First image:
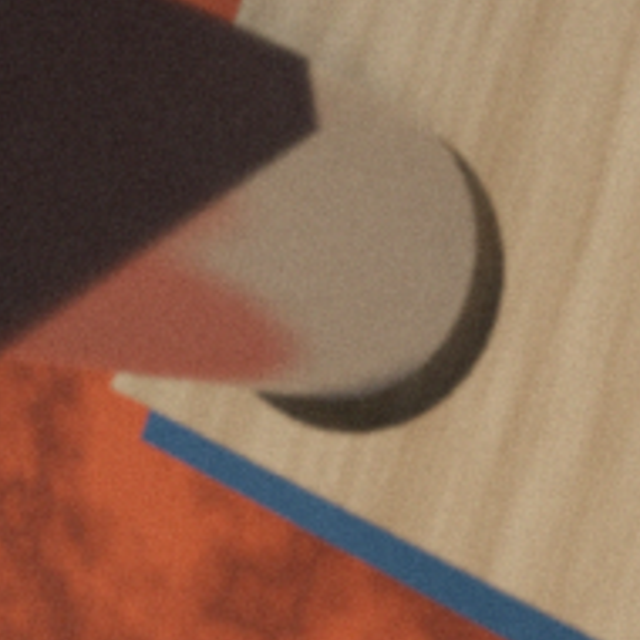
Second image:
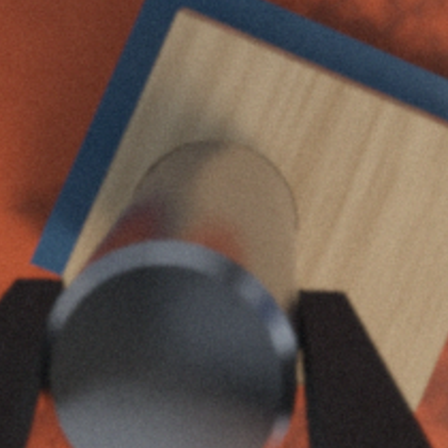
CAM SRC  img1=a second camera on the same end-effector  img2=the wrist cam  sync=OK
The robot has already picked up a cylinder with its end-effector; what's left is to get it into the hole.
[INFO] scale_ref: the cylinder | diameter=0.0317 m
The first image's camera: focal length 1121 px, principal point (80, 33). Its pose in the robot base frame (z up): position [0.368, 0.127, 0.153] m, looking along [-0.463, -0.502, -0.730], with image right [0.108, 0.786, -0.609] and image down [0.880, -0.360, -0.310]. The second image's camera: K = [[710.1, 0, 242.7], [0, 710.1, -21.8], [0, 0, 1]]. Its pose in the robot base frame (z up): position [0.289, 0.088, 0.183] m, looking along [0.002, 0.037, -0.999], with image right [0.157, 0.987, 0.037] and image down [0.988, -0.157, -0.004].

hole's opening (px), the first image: (343, 264)
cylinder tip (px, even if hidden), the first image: (341, 244)
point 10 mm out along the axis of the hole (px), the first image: (299, 249)
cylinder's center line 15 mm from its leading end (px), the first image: (258, 219)
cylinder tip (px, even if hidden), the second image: (215, 218)
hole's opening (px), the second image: (212, 225)
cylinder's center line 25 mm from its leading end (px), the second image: (199, 269)
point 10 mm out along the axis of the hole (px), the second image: (212, 243)
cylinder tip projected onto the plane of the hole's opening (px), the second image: (215, 215)
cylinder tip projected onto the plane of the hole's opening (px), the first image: (347, 246)
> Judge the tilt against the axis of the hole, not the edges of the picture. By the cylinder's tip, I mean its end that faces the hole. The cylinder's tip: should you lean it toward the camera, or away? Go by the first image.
away
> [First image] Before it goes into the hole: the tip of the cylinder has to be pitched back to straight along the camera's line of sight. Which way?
Away from the lens
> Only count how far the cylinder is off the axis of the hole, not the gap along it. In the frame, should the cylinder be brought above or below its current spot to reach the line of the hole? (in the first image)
Below
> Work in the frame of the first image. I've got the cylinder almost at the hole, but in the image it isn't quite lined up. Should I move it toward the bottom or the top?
bottom
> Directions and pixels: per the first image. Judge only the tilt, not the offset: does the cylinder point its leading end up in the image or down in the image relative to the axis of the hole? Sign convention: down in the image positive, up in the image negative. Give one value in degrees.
-3
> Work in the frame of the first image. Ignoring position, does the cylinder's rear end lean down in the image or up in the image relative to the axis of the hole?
down
